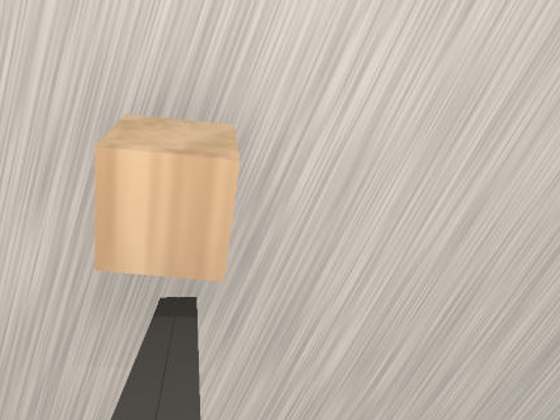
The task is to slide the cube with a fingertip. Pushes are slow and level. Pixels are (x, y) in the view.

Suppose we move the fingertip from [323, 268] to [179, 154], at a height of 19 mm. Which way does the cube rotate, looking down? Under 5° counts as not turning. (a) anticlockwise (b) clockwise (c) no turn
a
